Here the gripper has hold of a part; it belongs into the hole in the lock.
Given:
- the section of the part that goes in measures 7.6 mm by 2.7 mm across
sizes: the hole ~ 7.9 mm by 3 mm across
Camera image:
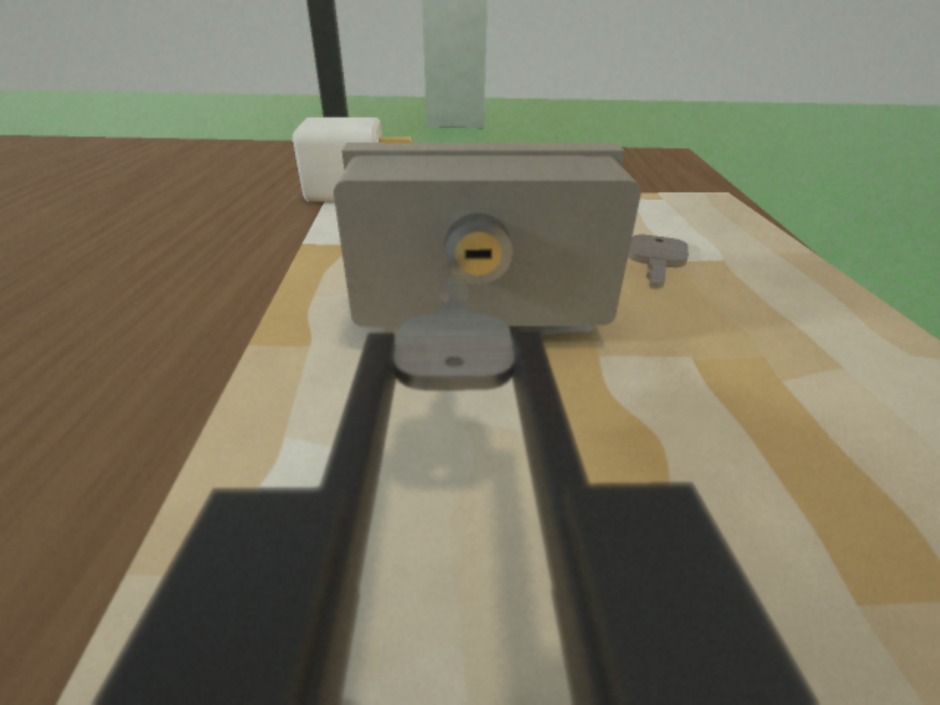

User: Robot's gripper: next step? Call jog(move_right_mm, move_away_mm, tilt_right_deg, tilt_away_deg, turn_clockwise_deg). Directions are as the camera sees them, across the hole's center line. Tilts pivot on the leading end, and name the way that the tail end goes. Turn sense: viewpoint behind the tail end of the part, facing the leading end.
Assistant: jog(7.4, -5.3, 0, 3, 0)
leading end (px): (454, 279)
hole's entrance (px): (478, 254)
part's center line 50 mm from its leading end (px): (454, 381)
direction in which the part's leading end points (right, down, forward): [-0.02, -0.54, 0.84]
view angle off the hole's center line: 24.7°
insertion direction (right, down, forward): [-0.02, -0.58, 0.81]
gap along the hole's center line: 5 mm
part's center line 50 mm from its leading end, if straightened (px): (455, 390)
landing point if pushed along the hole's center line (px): (454, 271)
